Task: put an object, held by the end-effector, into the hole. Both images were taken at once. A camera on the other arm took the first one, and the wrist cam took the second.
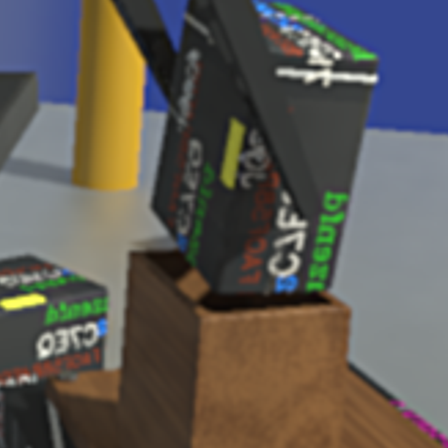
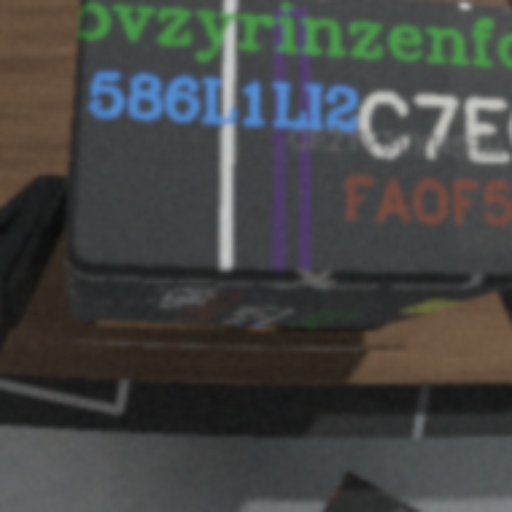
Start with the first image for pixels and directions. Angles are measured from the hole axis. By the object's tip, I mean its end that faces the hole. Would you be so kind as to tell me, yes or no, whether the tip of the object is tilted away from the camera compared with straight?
Yes

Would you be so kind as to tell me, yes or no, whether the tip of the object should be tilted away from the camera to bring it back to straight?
No

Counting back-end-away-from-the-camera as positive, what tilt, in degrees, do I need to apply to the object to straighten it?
7 degrees

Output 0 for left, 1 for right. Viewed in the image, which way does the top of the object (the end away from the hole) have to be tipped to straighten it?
0
